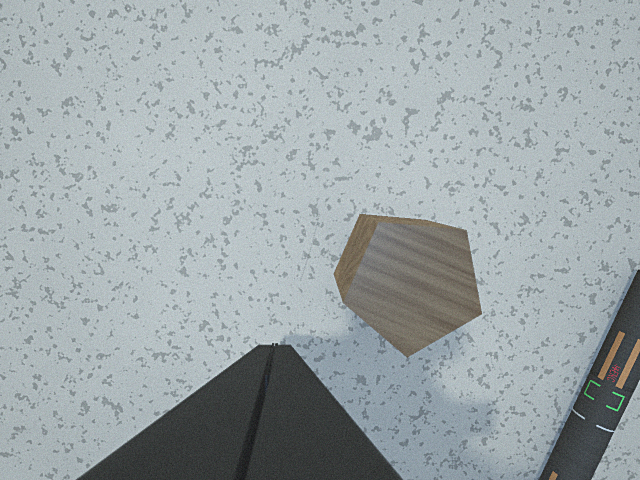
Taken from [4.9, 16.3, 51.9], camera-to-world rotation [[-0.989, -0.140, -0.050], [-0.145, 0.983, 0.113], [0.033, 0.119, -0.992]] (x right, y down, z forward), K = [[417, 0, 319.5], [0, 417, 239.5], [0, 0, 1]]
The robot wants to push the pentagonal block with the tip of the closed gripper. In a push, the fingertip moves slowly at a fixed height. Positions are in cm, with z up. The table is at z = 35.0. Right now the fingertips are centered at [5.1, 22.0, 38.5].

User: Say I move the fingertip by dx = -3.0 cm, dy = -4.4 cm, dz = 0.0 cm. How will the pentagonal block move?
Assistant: It slides, and turns clockwise by about 50° (seen from above).
